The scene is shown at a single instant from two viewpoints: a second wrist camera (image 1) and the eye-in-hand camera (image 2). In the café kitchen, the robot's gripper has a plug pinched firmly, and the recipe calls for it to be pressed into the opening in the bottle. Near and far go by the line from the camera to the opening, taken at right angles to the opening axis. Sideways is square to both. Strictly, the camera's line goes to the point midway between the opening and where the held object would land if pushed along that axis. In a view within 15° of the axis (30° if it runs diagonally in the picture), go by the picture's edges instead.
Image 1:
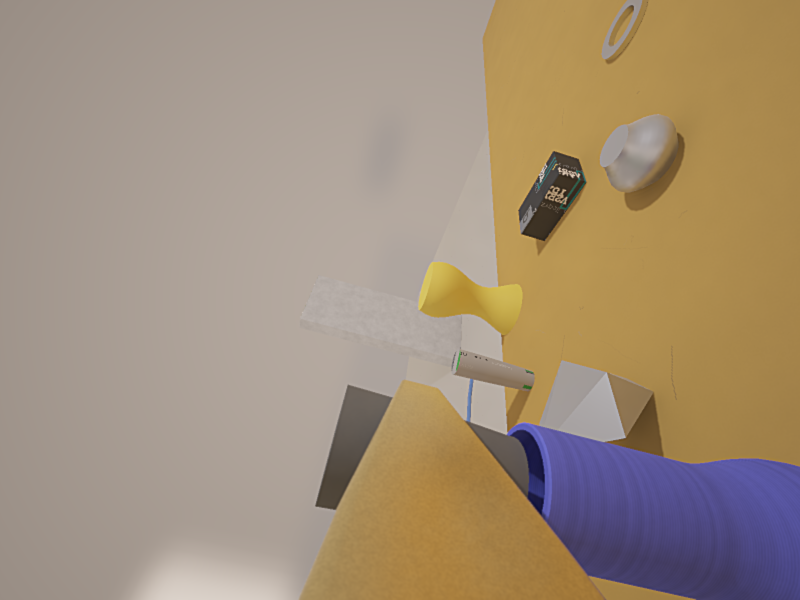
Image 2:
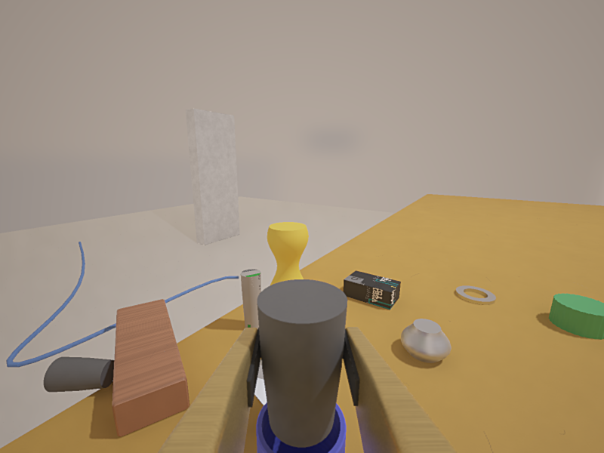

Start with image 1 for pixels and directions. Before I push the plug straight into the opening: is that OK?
Yes. It's lined up and straight, so push it straight in.
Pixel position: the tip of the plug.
[506, 482]
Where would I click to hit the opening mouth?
[515, 485]
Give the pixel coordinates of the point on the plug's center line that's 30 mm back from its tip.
[366, 449]
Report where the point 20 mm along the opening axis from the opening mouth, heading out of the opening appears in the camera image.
[424, 463]
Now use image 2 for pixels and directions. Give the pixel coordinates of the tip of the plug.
[301, 415]
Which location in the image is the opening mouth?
[301, 421]
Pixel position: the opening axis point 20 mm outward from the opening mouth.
[301, 362]
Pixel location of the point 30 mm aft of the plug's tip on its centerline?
[302, 322]
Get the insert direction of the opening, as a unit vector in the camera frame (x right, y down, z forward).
[-0.01, 0.97, 0.24]
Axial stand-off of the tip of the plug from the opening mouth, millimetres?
2.1 mm
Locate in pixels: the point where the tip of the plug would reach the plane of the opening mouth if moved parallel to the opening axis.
[301, 421]
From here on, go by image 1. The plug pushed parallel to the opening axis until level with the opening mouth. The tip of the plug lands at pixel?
[516, 485]
